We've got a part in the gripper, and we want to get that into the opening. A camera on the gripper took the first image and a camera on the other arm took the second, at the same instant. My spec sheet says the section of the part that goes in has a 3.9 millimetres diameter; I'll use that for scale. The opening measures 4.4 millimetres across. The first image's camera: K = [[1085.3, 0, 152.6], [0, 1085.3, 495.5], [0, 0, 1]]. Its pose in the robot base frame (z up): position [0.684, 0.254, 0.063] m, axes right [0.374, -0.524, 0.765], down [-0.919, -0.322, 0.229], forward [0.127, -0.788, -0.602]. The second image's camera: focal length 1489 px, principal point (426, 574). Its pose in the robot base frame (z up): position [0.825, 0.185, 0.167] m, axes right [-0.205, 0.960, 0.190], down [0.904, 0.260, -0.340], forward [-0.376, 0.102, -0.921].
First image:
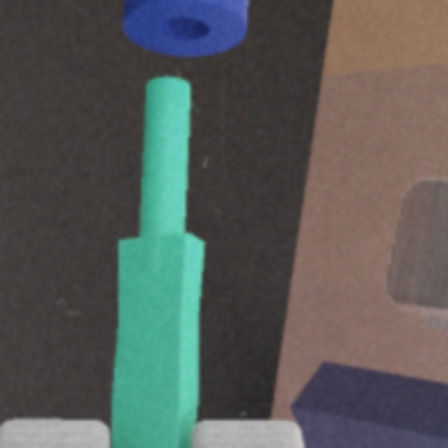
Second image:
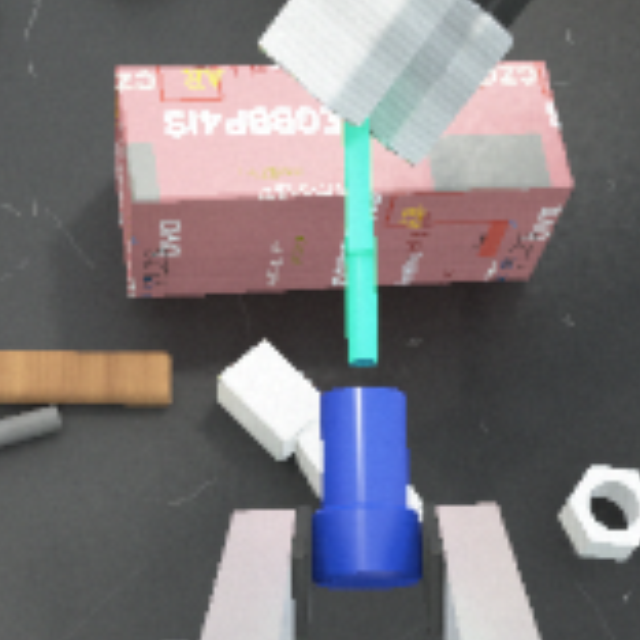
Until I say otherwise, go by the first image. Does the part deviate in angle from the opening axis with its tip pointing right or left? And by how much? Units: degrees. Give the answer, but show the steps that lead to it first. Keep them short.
Tip at (168, 85)
20 mm back along its center line: (158, 310)
If it were straight, that would be at (158, 310)
The difference has a component of 0.0 px right
At about 11.38 px/mm, that's 0.0 / 11.38 = 0.0 mm
Its rear end leans asin(0.0 / 20) = 0° that way
So: 0 degrees
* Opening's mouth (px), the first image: (184, 29)
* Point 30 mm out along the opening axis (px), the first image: (170, 367)
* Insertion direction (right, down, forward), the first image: [0.04, -1.00, 0.03]
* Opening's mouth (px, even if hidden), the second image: (362, 397)
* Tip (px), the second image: (363, 362)
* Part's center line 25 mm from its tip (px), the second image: (358, 177)
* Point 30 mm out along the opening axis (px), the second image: (356, 173)
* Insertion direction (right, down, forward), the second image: [0.03, 0.99, -0.13]
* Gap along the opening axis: 4.9 mm
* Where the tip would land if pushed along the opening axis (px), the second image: (364, 399)
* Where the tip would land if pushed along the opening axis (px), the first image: (170, 30)
